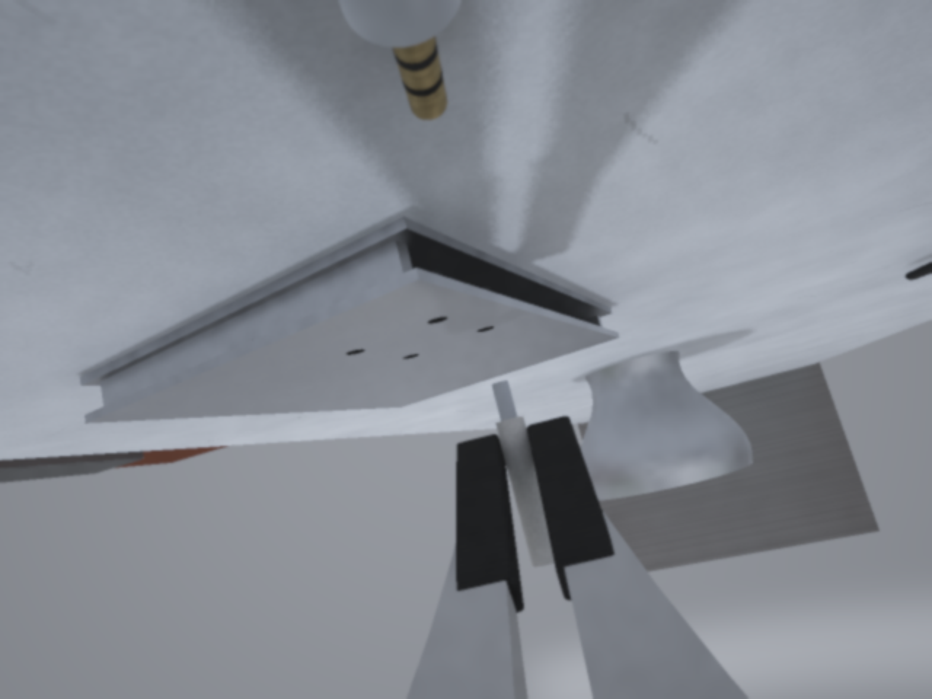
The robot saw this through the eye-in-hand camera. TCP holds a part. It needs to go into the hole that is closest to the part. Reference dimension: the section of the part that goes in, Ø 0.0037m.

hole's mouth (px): [485, 329]
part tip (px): [499, 382]
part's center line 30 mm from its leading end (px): [537, 525]
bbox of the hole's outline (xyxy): [476, 326, 494, 332]
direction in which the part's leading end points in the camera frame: [-0.24, -0.95, 0.18]
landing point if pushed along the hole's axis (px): [486, 329]
